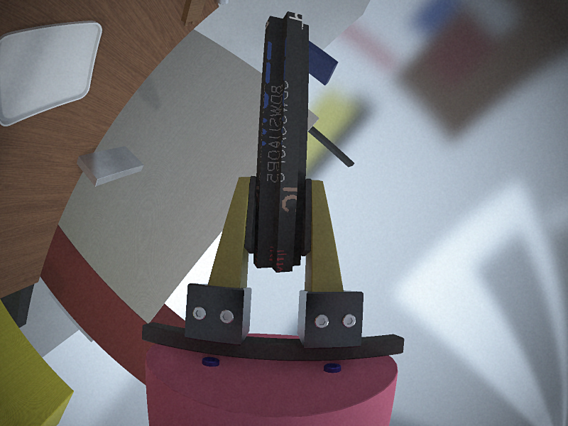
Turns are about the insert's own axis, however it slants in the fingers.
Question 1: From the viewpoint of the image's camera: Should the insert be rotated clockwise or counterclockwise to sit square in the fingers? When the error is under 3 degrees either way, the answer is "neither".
Counterclockwise
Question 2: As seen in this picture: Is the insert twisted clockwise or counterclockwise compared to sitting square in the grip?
Clockwise
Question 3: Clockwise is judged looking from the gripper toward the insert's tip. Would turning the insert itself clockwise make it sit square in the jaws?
No
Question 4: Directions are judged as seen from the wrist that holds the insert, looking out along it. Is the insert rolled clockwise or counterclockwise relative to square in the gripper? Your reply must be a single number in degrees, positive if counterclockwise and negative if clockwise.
-19.0
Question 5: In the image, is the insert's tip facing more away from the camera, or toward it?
Away
